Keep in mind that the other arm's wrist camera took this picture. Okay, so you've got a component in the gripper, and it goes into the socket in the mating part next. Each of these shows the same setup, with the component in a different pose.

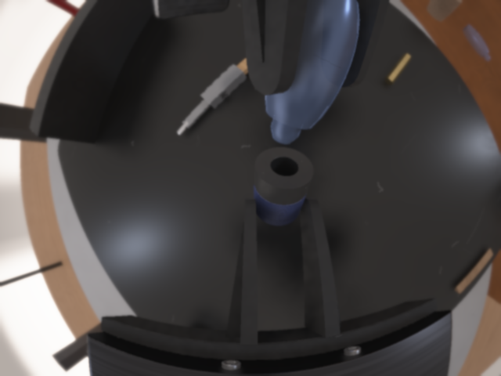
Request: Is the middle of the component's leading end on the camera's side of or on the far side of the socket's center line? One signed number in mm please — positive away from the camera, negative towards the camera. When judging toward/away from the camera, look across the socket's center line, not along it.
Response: 1
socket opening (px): [284, 165]
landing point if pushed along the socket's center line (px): [278, 162]

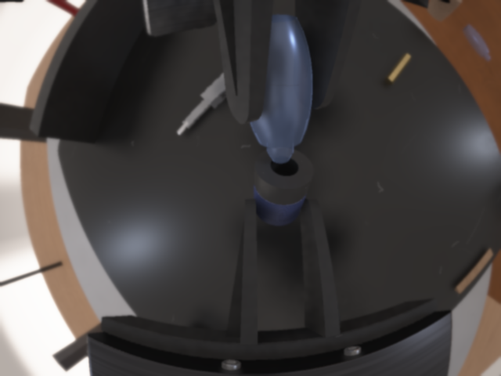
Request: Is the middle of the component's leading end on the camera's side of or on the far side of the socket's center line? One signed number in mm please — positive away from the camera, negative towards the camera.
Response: 2
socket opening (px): [284, 165]
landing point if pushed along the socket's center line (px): [280, 160]

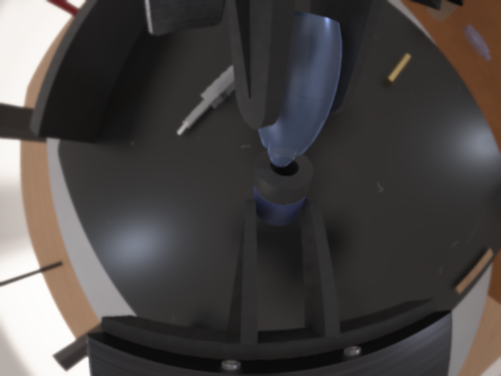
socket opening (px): [284, 165]
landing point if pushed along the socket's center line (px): [279, 164]

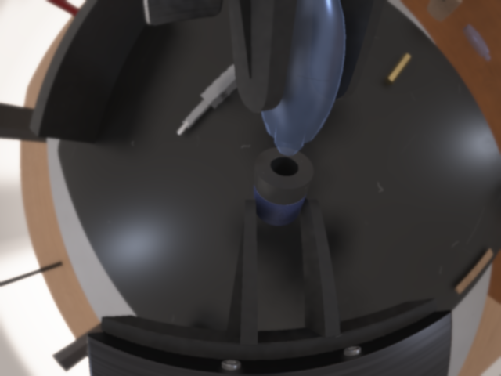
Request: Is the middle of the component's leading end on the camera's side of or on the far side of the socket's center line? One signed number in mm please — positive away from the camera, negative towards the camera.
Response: 0
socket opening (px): [284, 165]
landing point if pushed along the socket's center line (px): [284, 165]

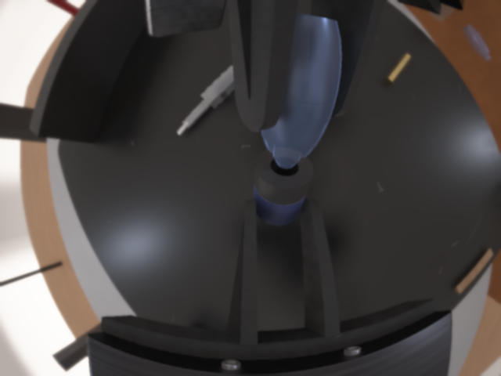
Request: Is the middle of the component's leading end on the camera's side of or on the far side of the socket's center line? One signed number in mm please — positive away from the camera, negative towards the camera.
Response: 0
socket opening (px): [284, 165]
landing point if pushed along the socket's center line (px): [284, 166]

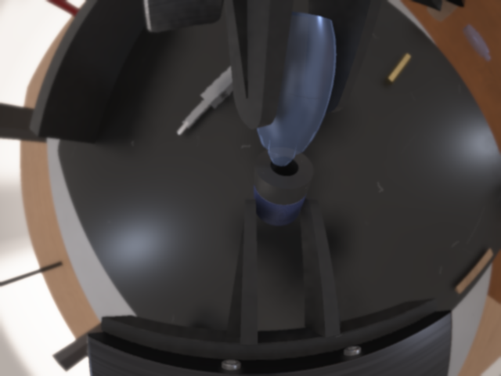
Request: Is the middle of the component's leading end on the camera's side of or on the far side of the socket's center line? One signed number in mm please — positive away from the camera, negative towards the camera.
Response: 1
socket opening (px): [284, 165]
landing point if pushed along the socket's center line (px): [279, 163]

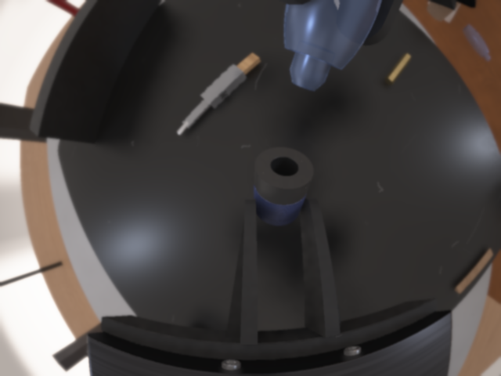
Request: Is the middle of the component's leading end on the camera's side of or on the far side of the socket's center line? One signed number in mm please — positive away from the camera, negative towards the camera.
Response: -2
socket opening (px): [284, 165]
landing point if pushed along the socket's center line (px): [288, 169]

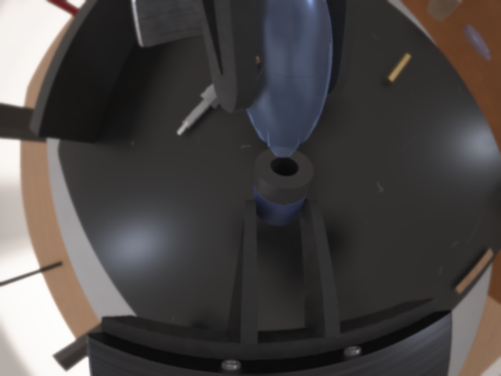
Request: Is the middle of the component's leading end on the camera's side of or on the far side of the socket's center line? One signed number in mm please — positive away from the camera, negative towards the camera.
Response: -3
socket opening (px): [284, 165]
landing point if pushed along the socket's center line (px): [279, 171]
